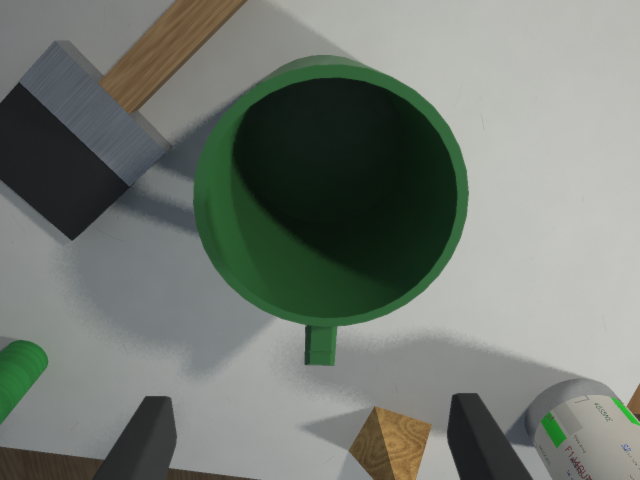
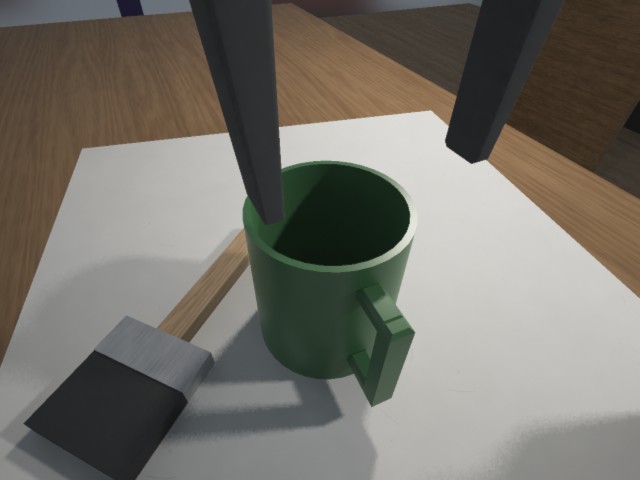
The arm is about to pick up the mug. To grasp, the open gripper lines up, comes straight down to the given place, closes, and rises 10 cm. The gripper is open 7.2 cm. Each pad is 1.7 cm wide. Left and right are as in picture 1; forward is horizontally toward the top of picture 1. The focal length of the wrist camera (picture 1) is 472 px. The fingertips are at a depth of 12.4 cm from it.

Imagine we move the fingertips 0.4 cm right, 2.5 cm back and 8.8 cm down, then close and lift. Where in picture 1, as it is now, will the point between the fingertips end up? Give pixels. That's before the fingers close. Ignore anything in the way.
(321, 316)

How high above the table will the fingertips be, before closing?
5.3 cm

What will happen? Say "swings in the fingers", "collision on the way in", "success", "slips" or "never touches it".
success
